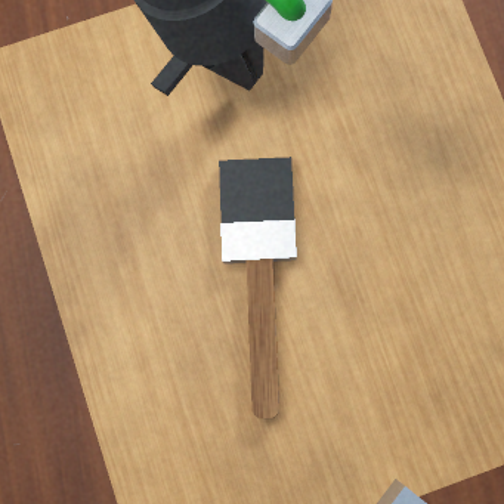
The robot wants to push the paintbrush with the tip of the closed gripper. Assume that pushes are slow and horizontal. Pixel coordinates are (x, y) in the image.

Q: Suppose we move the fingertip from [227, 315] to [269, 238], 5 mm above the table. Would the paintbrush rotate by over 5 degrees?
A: No.
